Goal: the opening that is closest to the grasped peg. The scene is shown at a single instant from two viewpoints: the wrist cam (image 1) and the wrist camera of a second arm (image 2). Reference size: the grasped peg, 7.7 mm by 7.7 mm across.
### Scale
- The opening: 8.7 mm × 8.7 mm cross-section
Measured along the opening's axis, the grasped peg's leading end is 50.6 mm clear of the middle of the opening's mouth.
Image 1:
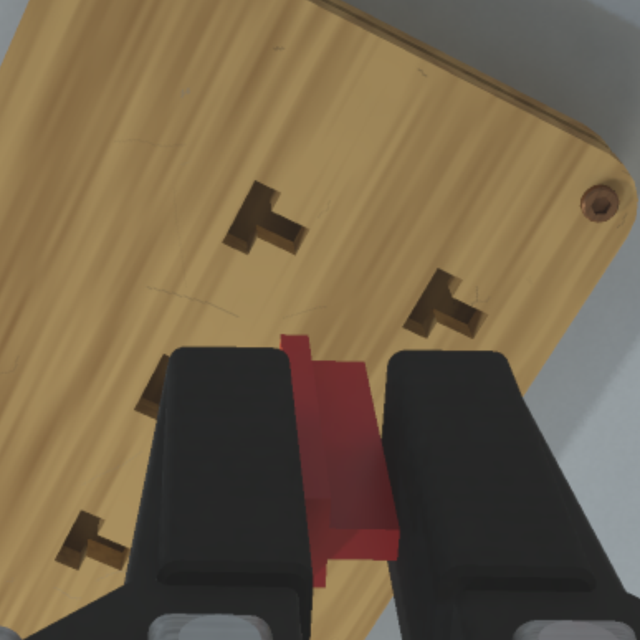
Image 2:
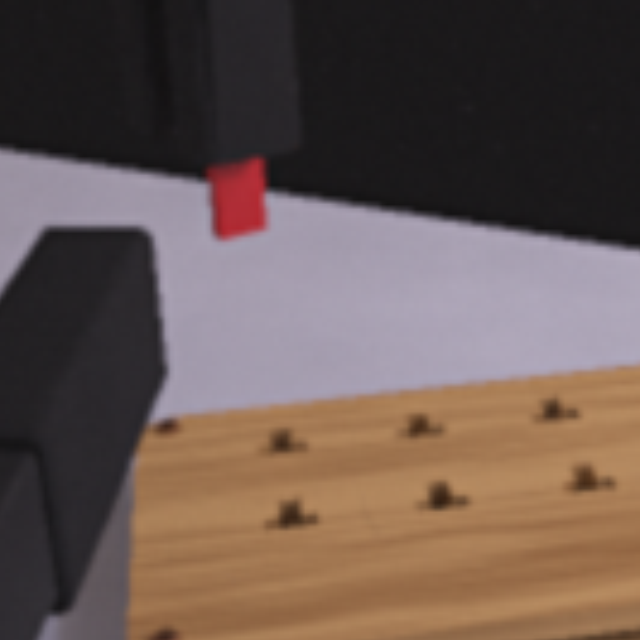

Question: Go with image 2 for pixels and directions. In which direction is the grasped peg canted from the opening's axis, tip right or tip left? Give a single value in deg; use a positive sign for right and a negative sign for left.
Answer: -1
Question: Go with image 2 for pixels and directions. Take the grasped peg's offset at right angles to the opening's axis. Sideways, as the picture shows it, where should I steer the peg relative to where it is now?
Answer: Further right
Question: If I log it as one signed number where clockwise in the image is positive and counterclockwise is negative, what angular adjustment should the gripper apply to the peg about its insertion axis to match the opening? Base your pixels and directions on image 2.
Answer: 25°
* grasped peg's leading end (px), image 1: (321, 374)
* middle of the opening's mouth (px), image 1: (270, 227)
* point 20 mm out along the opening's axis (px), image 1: (278, 288)
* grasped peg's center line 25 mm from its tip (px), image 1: (341, 514)
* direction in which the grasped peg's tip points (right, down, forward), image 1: [0.01, -0.47, 0.88]
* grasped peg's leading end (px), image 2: (232, 227)
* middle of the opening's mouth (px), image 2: (290, 513)
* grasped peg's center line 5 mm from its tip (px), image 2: (229, 196)
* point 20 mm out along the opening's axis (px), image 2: (279, 406)
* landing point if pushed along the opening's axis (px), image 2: (263, 515)
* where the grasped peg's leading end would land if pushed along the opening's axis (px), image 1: (290, 197)
